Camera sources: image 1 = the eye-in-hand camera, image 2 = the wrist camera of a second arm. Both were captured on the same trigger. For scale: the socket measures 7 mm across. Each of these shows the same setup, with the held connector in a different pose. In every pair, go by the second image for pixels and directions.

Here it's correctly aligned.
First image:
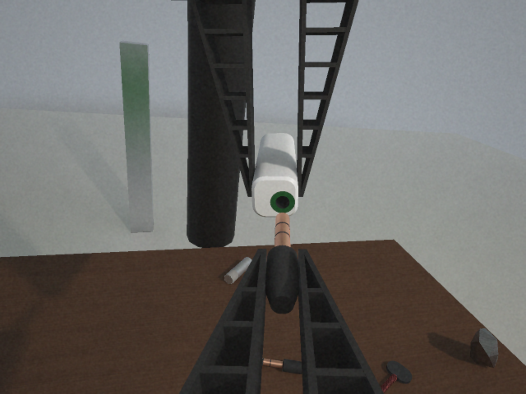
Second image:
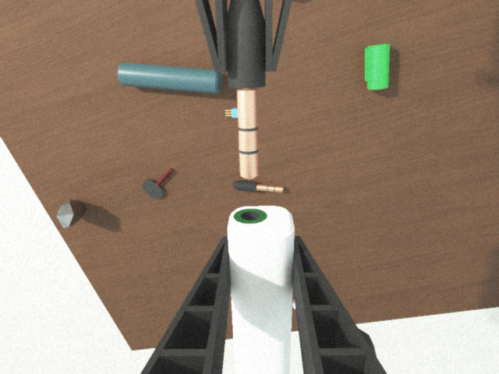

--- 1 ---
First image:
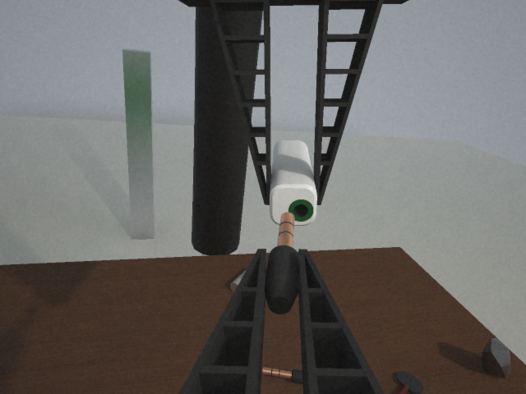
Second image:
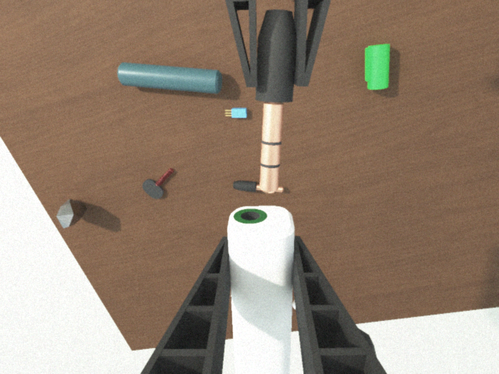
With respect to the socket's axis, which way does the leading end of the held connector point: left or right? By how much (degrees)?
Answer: left, 3 degrees
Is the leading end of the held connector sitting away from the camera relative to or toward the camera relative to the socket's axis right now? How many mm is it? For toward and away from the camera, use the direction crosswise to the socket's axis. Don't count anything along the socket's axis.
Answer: toward, 2.4 mm
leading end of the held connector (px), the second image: x=268, y=190
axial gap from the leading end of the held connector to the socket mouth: 10.8 mm

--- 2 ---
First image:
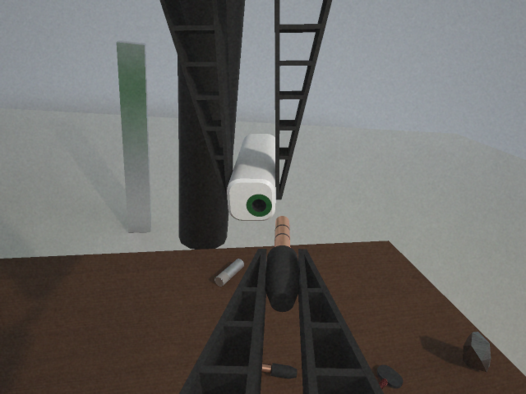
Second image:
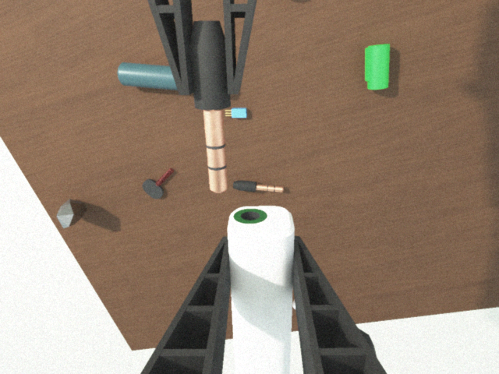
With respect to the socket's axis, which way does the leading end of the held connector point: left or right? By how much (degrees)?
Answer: 0 degrees
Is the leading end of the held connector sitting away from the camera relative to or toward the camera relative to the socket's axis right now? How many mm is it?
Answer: away, 4.2 mm
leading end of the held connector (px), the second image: x=219, y=190
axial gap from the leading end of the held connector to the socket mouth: 8.8 mm

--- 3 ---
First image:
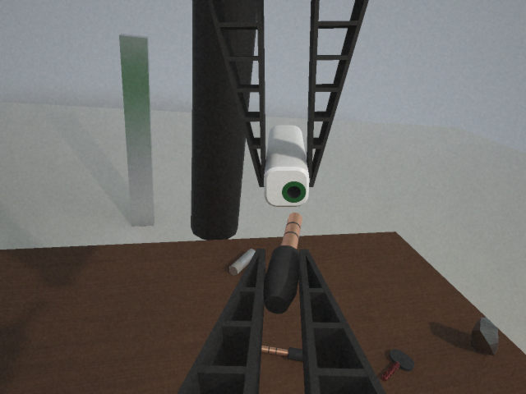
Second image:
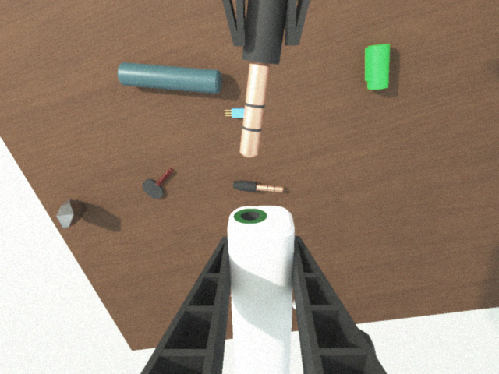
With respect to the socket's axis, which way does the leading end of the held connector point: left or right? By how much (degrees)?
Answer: left, 8 degrees
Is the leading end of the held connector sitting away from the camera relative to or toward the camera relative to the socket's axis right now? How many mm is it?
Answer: away, 1.5 mm
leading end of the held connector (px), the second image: x=248, y=155
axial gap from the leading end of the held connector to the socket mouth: 22.2 mm
